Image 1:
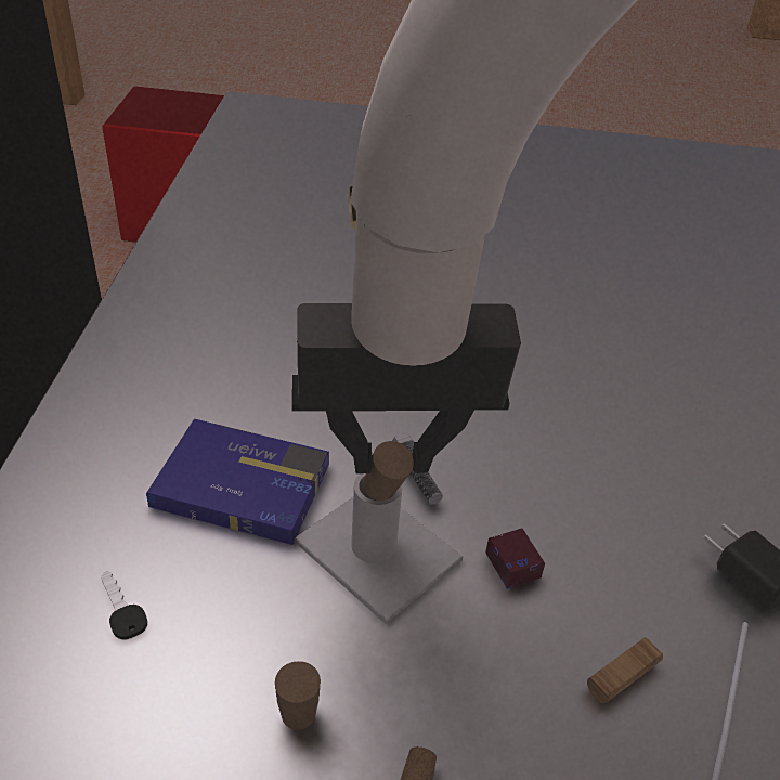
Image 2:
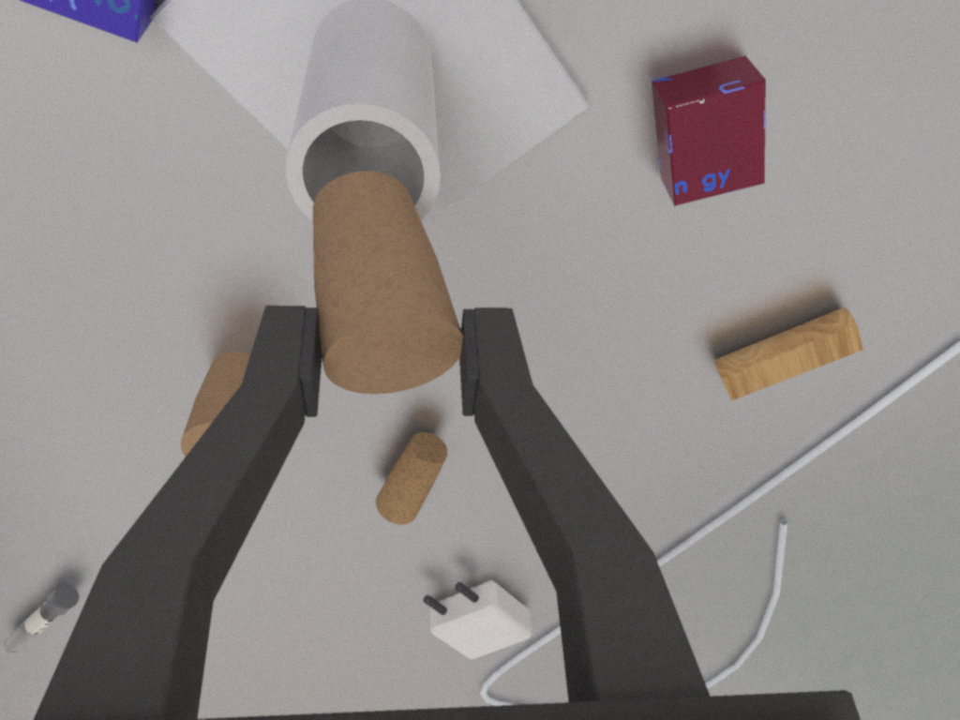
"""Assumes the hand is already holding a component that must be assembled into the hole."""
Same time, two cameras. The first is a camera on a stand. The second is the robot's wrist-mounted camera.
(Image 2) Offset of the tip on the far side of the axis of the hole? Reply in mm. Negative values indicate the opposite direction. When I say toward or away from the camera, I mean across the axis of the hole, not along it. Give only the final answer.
4.4
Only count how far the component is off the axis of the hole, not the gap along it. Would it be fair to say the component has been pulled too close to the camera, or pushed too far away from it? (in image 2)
pushed
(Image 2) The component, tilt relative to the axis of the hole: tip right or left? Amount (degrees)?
12.1° left
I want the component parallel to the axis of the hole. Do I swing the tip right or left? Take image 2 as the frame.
Right
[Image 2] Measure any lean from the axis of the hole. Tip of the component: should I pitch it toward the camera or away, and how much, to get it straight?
Away, 14.2°
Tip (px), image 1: [378, 486]
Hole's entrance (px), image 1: [378, 486]
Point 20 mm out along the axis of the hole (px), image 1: [379, 464]
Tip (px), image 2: [362, 207]
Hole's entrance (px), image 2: [363, 177]
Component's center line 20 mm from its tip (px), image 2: [379, 284]
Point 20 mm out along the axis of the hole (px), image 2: [360, 231]
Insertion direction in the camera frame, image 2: [-0.07, -0.68, 0.73]
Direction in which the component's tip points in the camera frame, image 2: [-0.24, -0.83, 0.50]
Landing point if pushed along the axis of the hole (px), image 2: [362, 195]
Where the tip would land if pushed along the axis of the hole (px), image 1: [378, 491]
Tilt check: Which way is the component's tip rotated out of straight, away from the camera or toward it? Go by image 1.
The tip is rotated 13.9° away from the camera.
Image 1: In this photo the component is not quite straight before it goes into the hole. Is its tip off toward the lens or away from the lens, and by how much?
Away from the lens, 13.9°
